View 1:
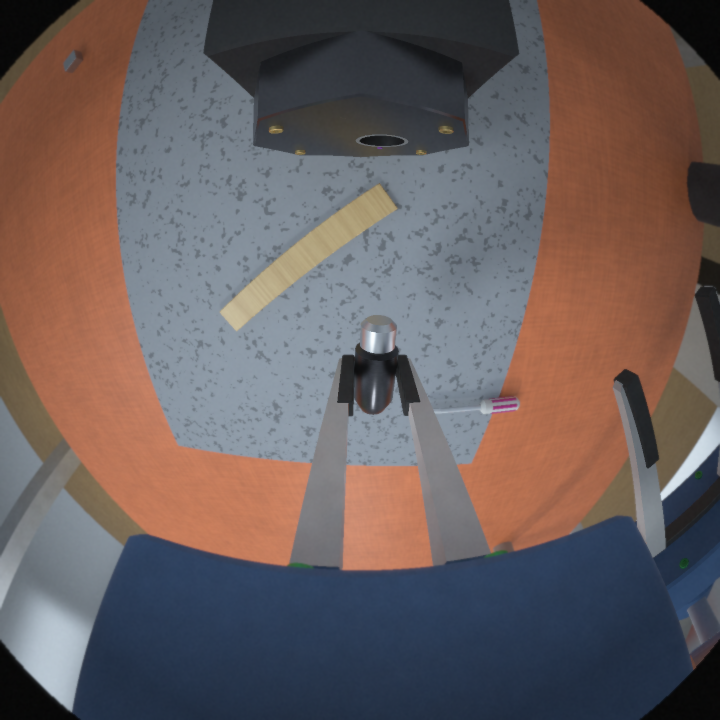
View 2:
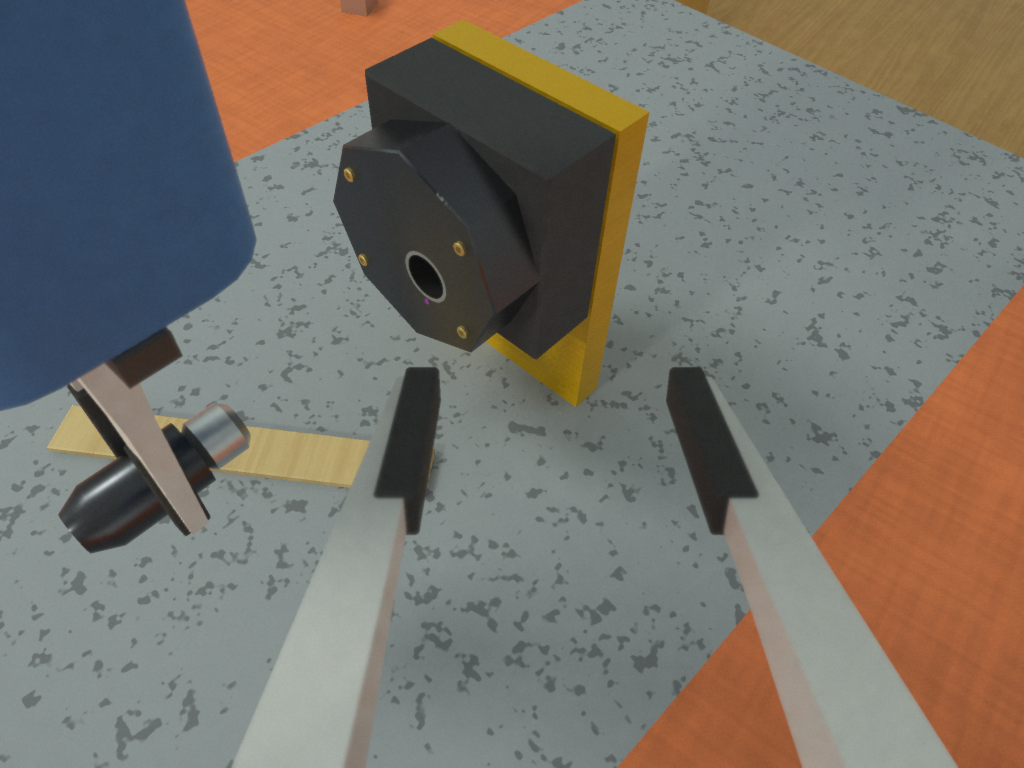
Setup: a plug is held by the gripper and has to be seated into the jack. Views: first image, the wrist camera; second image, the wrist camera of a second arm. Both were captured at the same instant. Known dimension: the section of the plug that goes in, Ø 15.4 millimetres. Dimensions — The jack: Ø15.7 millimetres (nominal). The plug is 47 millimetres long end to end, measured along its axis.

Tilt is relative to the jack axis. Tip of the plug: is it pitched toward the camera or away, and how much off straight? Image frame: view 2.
Toward, 3°
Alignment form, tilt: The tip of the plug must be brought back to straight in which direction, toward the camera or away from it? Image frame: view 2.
The tip must be brought back 3° away from the camera.
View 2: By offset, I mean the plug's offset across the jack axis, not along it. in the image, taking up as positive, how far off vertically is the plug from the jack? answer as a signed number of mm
-3.4 mm
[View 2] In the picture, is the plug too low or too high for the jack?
It's too low in the picture.
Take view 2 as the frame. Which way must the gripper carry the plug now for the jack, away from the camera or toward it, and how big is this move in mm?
Toward the camera, 3.7 mm.
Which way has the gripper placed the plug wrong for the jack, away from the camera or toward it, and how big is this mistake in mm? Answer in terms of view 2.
Away from the camera, 3.7 mm.
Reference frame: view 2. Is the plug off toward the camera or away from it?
away
